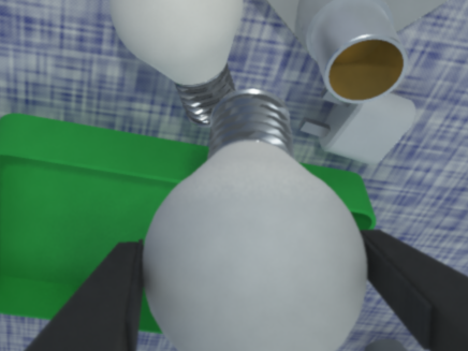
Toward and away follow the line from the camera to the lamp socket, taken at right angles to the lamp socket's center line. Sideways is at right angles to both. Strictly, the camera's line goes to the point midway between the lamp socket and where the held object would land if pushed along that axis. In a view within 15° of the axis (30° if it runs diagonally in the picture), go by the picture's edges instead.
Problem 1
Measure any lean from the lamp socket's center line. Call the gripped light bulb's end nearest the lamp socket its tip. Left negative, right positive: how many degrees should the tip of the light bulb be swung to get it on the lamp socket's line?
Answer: -5°
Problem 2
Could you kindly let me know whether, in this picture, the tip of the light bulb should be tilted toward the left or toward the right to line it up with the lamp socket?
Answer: The tip should be tilted toward the left.
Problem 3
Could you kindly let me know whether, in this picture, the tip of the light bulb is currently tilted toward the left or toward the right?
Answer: The tip is tilted toward the right.
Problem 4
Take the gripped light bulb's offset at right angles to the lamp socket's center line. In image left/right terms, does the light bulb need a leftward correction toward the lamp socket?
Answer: No
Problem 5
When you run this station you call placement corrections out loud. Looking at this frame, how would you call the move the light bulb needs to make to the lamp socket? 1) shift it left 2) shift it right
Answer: 2
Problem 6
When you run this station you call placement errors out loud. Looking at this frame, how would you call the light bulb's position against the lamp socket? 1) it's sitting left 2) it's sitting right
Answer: 1
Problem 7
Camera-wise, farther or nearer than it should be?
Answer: Nearer
